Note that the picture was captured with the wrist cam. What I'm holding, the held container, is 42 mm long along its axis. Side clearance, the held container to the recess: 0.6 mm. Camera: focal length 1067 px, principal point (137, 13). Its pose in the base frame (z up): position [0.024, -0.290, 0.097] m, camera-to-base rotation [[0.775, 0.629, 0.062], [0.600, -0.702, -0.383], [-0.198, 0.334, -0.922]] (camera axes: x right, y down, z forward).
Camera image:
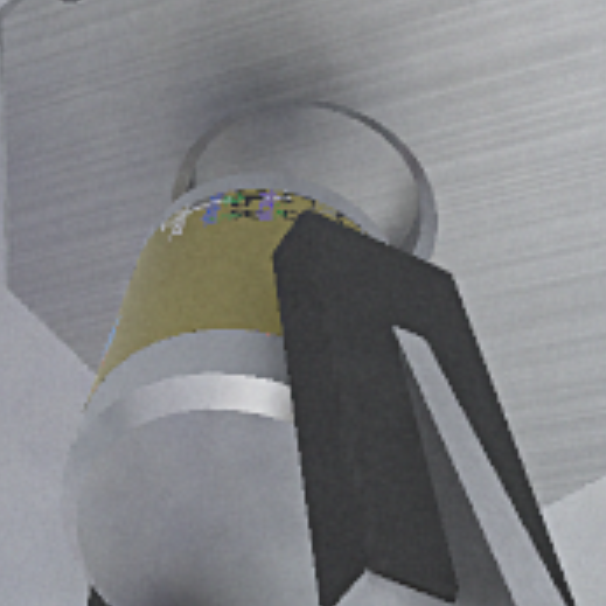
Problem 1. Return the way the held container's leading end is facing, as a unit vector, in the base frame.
[0.01, -0.03, -1.00]
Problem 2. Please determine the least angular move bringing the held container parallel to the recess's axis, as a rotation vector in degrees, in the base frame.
[2, 0, 0]
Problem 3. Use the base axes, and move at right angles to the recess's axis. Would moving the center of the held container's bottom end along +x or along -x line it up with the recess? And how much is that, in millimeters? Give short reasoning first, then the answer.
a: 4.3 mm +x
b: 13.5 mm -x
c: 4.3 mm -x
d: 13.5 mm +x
Move right ≈ 3.1 mm, along [0.83, 0.56, 0.00]
Move to the far side ≈ 3.0 mm, along [0.56, -0.83, 0.00]
x: 3.1 × 0.83 + 3.0 × 0.56 = 4.3 mm
Answer: a
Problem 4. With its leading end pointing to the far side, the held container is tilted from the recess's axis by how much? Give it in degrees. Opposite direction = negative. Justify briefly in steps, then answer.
If it were straight, the held container would be seen about 34° from end-on
It's seen about 33° from end-on
Its rear end leans 34 - 33 = 1° to the near side, so its leading end points to the far side
Answer: +1
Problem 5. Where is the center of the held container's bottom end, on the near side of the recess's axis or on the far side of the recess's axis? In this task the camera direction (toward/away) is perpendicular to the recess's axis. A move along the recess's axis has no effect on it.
near side
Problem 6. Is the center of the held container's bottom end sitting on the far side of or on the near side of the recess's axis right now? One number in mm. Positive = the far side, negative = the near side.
-3.0
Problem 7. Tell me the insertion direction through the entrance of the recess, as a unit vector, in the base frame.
[0.00, 0.00, -1.00]
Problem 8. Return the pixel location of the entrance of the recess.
(301, 219)
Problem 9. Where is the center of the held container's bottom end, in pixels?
(268, 283)
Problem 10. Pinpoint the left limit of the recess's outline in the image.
(185, 201)
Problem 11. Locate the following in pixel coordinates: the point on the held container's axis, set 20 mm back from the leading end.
(255, 386)
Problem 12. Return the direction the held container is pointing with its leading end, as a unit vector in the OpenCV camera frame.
[0.19, -0.31, 0.93]
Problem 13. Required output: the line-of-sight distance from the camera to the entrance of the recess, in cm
15.7 cm
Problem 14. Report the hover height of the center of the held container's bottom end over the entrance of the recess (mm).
21.6
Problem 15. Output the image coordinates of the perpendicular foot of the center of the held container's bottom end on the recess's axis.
(291, 308)
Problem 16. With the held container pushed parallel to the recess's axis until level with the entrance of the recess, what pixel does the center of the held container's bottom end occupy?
(281, 197)
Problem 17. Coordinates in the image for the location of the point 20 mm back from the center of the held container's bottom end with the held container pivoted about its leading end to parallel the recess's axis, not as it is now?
(252, 390)
